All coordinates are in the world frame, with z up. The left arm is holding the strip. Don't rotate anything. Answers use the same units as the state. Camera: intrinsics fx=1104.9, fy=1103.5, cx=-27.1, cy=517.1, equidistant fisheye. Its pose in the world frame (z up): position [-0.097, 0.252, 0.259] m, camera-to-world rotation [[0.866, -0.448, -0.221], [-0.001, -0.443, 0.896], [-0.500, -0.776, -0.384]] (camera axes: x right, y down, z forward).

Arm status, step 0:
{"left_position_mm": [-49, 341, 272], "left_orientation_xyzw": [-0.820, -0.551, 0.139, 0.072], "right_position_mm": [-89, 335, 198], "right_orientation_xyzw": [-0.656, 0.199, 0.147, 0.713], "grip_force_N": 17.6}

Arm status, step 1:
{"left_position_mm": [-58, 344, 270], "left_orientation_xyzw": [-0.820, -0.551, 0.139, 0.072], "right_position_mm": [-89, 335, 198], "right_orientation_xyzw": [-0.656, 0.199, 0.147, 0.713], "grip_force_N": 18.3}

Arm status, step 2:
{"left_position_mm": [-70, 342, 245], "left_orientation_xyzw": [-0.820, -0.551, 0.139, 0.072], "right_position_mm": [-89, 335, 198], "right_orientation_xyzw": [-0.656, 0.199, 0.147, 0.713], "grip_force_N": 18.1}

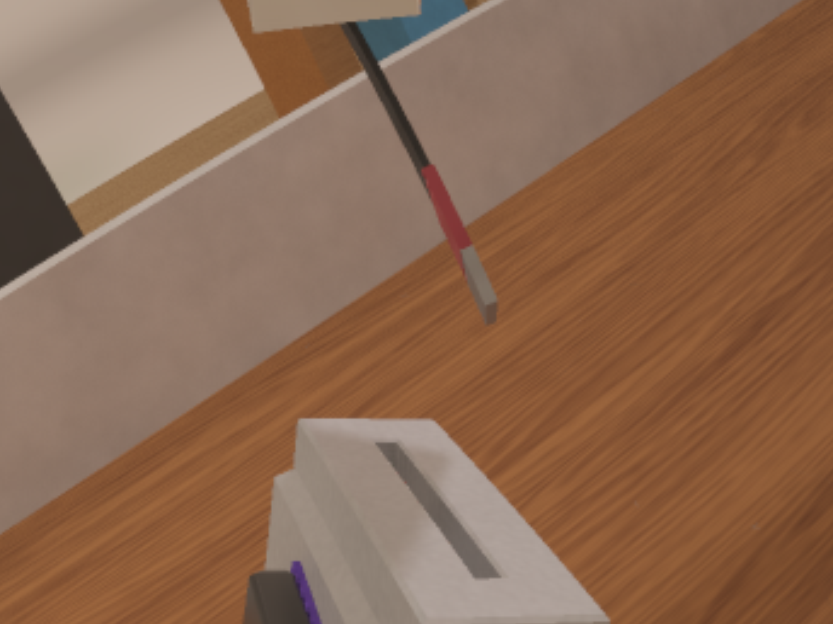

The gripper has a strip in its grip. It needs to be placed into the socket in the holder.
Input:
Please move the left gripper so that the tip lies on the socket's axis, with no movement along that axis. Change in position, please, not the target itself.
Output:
[-3, 0, 1]
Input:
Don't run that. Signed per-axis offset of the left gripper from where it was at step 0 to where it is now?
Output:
[-21, 1, -27]
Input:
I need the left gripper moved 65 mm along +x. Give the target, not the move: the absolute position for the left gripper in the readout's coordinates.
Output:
[-5, 342, 245]
